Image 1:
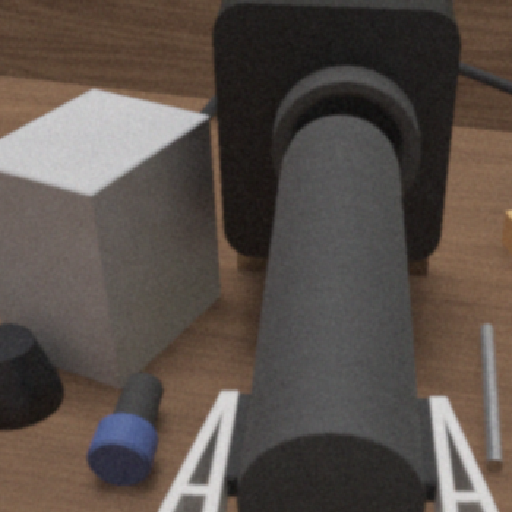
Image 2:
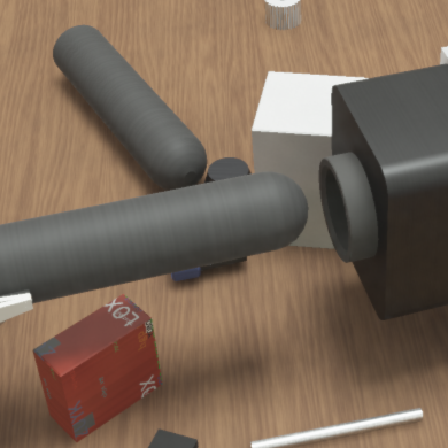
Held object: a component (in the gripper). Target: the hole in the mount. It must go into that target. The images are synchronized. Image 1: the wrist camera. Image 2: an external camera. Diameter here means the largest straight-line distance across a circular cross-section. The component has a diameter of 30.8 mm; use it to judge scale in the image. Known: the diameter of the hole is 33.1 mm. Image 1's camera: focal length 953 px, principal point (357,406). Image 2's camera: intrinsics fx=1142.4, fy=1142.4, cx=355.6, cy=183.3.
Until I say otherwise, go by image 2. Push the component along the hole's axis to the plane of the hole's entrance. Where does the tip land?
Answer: (333,197)
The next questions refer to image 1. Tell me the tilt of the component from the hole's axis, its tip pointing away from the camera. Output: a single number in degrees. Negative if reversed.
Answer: 0.4
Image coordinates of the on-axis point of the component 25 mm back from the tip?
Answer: (339,194)
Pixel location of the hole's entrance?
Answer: (346,154)
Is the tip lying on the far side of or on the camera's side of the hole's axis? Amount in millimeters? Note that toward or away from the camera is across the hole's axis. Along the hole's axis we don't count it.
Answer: 5.6 mm to the camera's side
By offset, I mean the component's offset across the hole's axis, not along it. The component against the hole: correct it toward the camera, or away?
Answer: away
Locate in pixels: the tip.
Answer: (341,152)
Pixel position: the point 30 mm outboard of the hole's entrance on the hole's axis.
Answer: (345,203)
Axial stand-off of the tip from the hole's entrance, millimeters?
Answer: 11.1 mm
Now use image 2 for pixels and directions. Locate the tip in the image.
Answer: (305,203)
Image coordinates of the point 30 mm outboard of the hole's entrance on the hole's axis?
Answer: (260,226)
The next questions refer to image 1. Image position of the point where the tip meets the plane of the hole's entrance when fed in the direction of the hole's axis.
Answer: (341,135)
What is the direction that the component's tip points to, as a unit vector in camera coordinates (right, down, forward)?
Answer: [0.00, -0.63, 0.78]
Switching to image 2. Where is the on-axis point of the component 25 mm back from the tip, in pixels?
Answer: (243,216)
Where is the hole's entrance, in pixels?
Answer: (334,210)
